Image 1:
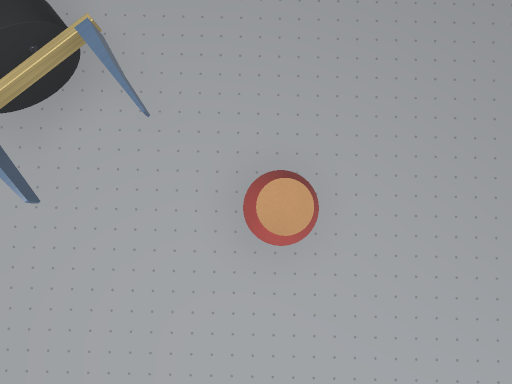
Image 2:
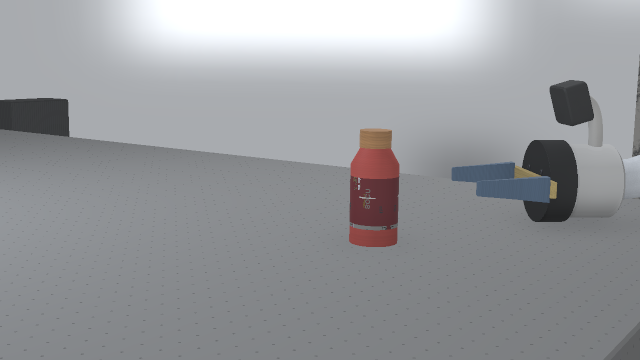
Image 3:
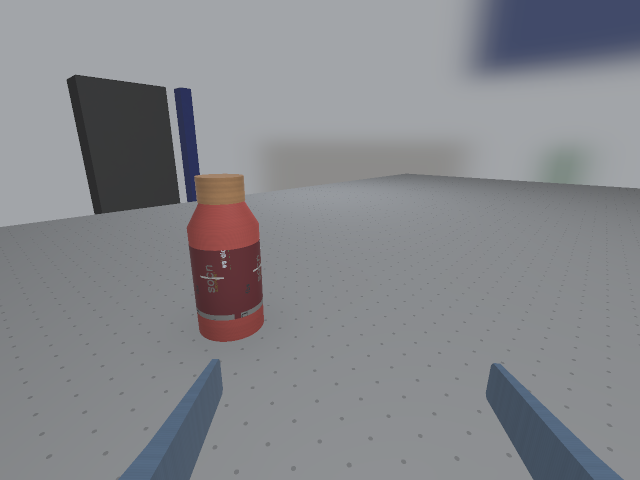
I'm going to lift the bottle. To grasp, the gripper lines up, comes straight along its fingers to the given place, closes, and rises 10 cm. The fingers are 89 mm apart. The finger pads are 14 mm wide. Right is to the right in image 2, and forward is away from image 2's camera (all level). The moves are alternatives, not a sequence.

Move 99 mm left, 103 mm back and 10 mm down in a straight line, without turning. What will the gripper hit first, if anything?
The table

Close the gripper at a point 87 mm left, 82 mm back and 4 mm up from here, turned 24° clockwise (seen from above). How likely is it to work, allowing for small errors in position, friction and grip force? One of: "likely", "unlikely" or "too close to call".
likely

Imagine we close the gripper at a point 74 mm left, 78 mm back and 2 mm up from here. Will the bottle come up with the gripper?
No.
